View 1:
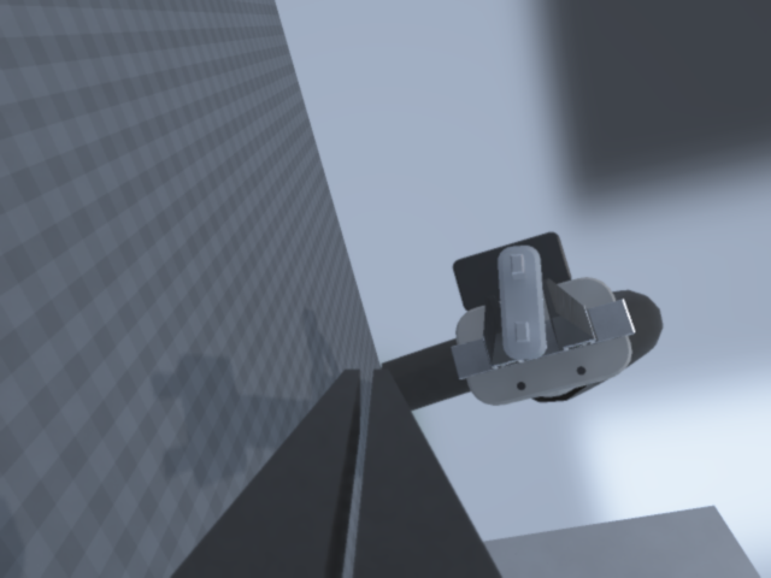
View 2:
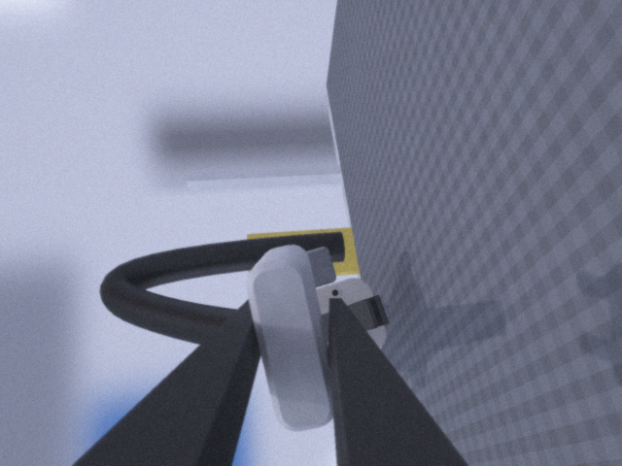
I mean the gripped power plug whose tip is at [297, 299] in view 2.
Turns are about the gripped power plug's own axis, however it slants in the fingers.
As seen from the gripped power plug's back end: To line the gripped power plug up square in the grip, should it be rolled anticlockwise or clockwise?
Clockwise
